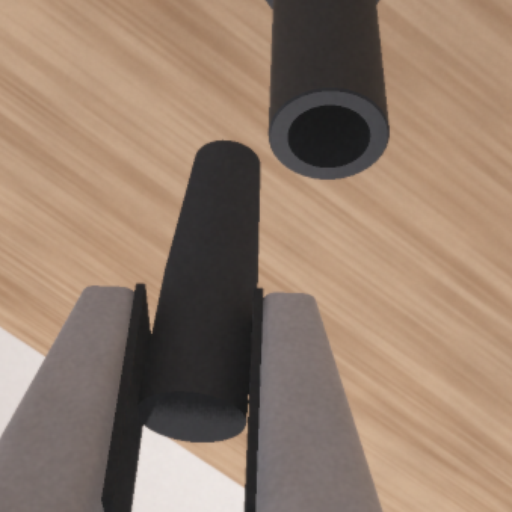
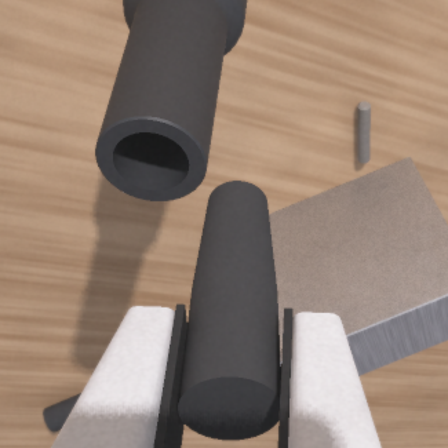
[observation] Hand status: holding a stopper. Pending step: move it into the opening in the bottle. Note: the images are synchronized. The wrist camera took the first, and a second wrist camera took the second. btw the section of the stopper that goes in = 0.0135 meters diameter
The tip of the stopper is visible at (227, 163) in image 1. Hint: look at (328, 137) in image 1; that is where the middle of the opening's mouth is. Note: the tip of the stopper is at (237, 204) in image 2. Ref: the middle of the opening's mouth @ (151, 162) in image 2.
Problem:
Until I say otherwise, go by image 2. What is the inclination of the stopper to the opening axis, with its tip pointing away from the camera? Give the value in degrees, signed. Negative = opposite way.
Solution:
5
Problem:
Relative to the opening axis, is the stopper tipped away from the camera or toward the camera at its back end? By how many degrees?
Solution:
Toward, 5°
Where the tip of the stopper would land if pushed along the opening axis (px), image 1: (230, 127)
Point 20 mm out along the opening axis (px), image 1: (331, 224)
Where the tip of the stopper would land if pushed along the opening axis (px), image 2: (241, 171)
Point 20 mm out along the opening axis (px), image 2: (133, 241)
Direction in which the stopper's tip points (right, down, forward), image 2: [-0.04, -0.68, 0.73]
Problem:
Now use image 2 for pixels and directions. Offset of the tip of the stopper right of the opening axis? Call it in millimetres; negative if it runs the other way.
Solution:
16
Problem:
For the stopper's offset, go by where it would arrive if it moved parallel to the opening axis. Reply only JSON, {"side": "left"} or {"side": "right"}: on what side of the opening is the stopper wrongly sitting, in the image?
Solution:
{"side": "right"}
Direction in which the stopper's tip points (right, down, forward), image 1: [0.07, -0.79, 0.62]
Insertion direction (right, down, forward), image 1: [0.02, -0.74, 0.68]
